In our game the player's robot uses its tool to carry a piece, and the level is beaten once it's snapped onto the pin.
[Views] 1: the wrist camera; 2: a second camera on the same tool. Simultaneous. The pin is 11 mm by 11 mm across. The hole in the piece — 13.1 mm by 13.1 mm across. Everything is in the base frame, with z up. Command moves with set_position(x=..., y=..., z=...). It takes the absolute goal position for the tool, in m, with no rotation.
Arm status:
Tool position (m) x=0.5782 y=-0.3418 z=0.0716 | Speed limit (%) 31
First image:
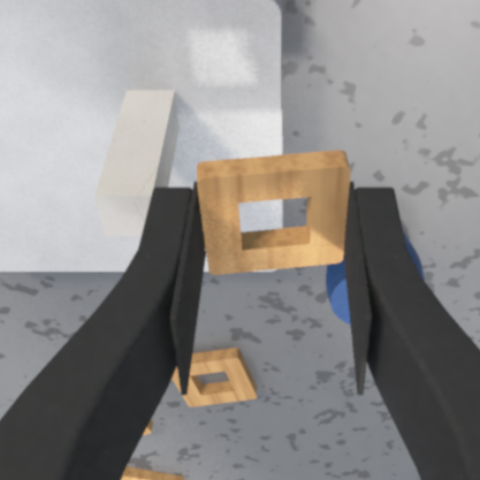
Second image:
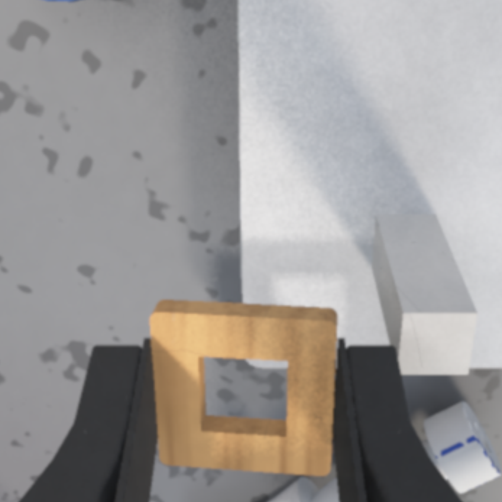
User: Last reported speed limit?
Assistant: 31%
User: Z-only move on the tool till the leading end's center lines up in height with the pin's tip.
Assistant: set_position(x=0.5782, y=-0.3418, z=0.0691)
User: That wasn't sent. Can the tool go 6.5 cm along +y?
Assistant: set_position(x=0.5782, y=-0.2768, z=0.0716)
